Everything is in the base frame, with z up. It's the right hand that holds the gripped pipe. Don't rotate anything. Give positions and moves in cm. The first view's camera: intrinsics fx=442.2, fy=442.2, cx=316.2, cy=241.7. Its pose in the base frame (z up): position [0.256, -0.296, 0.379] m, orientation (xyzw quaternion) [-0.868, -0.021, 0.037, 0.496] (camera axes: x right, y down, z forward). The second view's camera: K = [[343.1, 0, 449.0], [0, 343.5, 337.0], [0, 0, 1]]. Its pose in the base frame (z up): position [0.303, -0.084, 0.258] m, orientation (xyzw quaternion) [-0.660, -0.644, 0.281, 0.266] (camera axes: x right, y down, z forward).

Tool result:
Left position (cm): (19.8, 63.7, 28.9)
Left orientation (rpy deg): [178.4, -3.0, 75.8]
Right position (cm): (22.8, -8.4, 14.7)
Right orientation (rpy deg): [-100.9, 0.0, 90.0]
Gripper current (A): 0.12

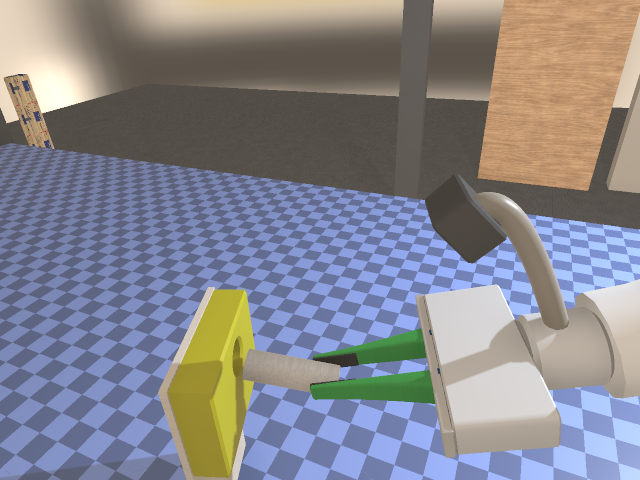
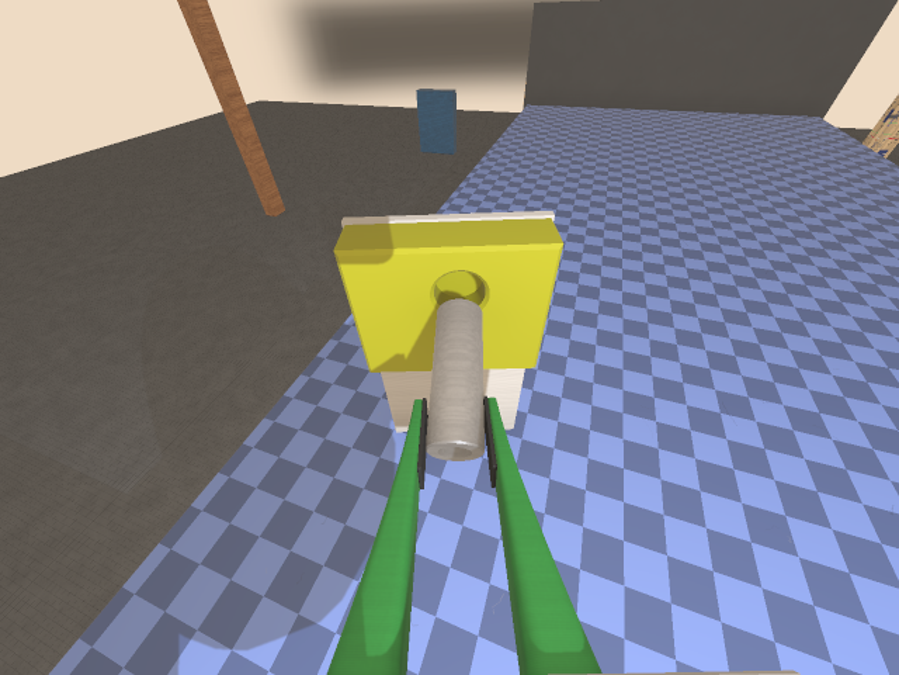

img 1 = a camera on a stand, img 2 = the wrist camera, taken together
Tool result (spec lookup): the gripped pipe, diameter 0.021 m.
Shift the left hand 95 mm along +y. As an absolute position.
(19.8, 73.2, 28.9)
